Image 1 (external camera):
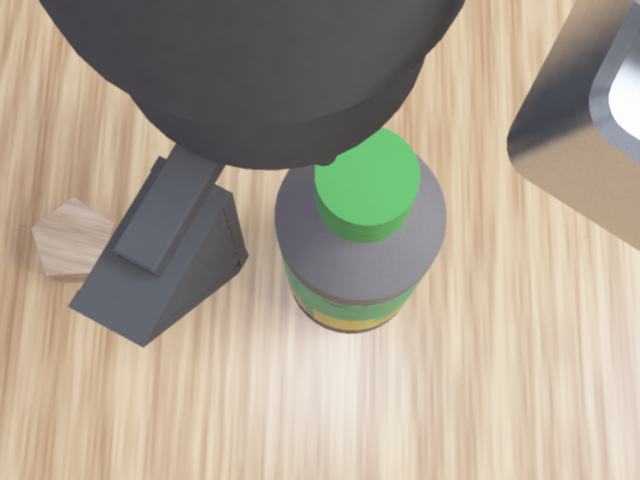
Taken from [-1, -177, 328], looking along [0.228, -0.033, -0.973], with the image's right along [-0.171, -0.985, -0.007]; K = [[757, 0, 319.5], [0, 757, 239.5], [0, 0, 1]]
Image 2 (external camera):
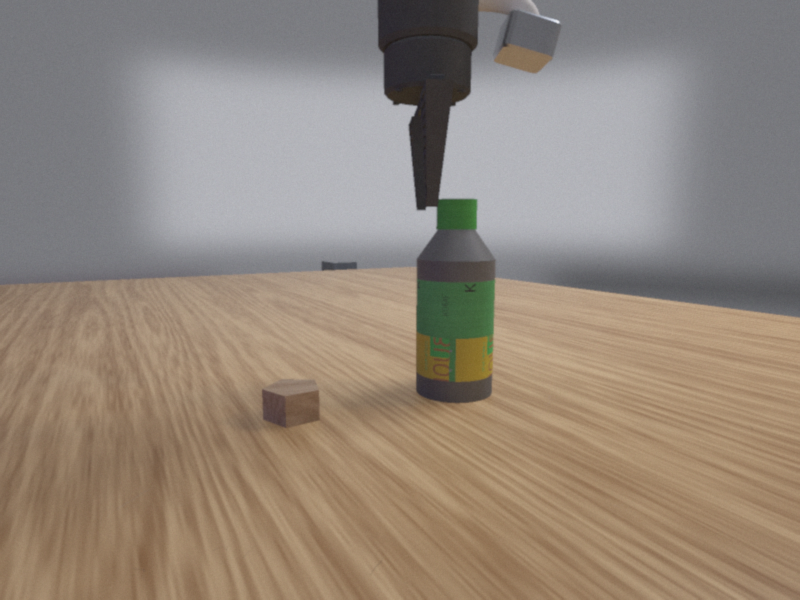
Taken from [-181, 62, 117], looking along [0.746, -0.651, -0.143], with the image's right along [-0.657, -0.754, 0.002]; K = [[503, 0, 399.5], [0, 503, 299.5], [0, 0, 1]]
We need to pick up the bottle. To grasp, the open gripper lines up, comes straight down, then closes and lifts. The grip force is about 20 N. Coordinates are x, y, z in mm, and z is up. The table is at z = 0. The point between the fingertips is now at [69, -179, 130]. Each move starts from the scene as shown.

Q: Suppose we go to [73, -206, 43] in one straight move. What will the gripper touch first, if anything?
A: The bottle

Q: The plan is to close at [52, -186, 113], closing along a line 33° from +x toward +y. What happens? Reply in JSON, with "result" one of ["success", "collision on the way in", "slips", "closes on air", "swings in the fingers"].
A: {"result": "slips"}

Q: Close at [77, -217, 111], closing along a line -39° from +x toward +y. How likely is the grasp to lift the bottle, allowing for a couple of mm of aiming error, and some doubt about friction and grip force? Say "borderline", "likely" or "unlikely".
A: unlikely

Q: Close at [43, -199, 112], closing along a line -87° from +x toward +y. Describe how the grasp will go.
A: It slips out as the fingers close.

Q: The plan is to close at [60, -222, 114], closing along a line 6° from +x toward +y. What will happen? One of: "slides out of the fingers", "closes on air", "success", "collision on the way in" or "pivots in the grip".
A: closes on air

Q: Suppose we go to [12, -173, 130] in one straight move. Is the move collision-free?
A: No

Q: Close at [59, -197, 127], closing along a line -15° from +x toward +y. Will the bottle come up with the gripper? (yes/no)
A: yes

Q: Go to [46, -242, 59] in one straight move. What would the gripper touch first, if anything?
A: The bottle

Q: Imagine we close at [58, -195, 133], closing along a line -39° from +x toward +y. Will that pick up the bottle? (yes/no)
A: yes

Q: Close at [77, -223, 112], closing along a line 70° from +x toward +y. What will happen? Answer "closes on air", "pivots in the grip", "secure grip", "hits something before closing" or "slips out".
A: closes on air

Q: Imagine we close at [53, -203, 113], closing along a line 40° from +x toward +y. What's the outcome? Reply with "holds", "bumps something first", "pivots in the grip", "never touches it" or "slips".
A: holds

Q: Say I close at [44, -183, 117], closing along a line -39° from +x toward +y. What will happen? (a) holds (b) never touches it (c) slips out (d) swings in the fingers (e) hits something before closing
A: e

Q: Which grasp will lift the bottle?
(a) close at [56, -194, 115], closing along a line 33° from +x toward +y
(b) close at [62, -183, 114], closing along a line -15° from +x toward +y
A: (a)

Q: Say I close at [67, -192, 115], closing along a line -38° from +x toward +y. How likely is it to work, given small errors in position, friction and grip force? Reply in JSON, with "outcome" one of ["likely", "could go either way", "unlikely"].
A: {"outcome": "could go either way"}
